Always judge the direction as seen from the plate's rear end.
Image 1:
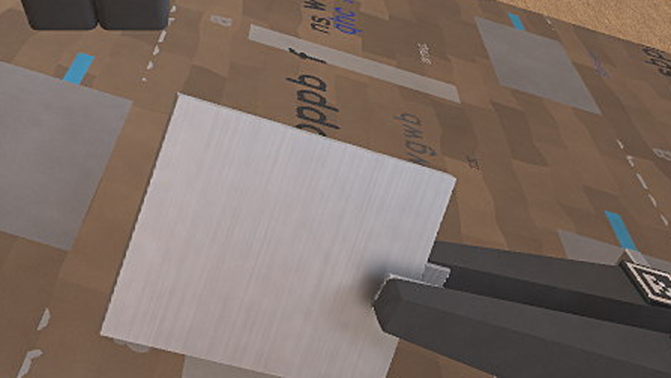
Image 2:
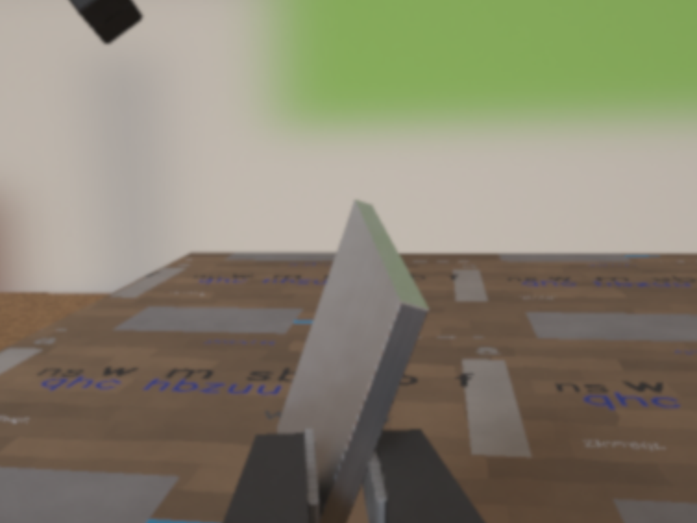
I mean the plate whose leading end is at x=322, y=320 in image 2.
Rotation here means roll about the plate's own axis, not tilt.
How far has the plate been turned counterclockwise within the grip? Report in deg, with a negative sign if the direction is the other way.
-19
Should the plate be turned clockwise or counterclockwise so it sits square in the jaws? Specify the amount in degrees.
19° counterclockwise
